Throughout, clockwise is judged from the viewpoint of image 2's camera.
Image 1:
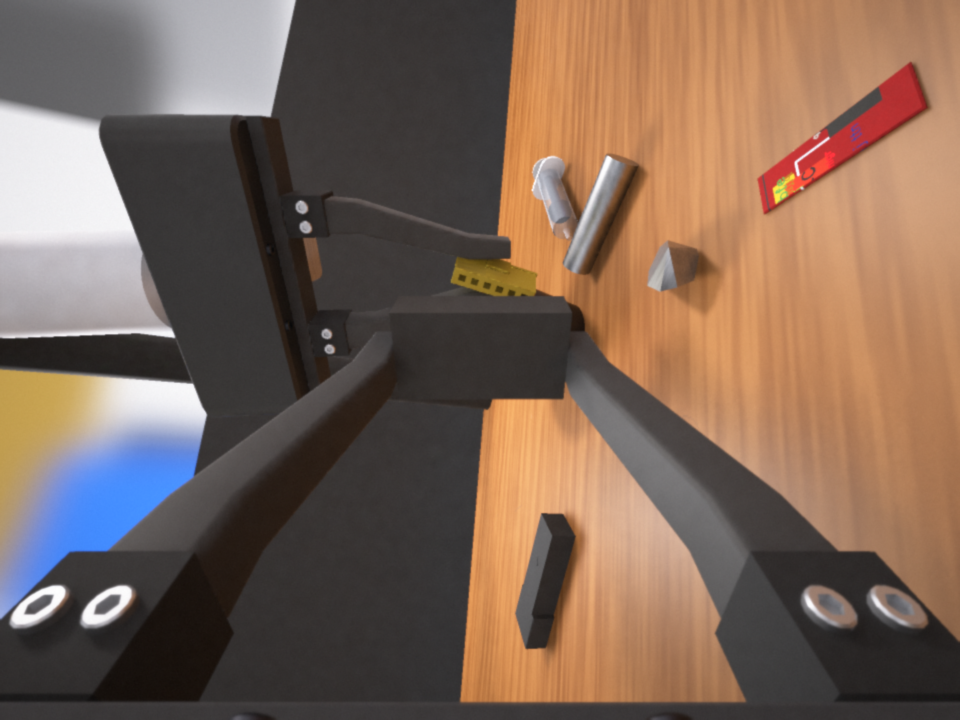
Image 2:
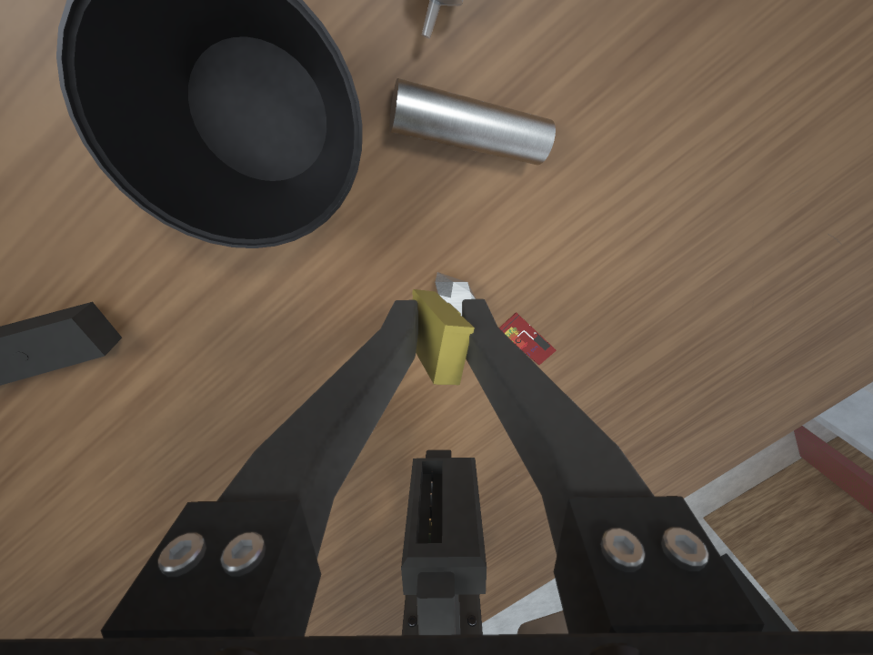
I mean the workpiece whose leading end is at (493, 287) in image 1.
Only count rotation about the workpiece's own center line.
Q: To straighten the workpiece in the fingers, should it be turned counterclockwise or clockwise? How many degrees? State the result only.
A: Clockwise, 18 degrees
